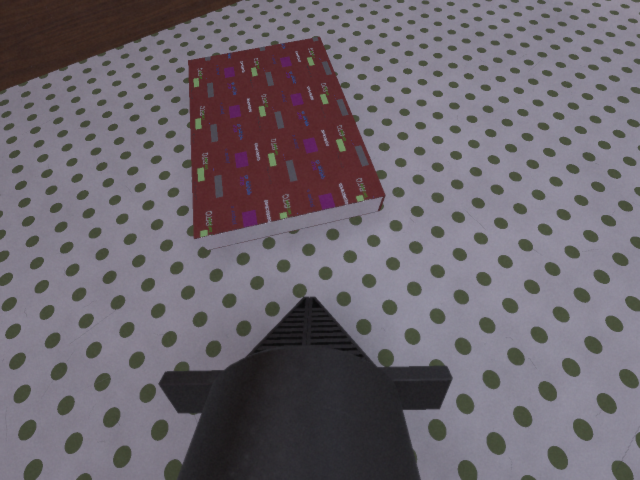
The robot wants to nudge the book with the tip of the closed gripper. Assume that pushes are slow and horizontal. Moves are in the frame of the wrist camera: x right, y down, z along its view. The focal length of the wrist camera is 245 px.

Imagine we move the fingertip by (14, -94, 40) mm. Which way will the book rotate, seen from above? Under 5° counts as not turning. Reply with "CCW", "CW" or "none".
CCW

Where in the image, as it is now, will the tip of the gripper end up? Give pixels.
(330, 169)

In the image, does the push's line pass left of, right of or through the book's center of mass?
Right of it
